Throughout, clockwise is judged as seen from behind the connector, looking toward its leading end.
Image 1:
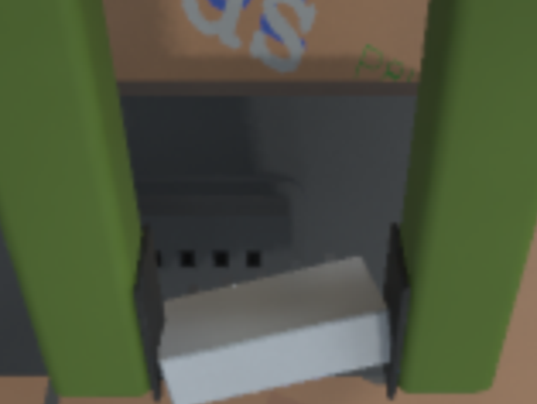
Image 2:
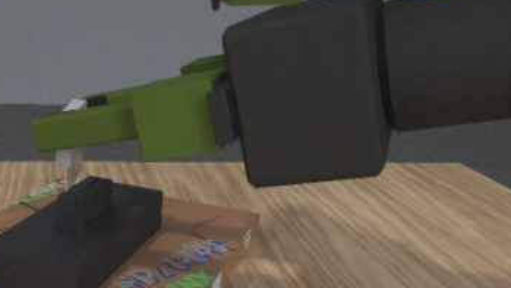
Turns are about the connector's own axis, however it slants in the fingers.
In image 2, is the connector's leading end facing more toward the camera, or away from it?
away
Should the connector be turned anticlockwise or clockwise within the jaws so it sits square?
clockwise
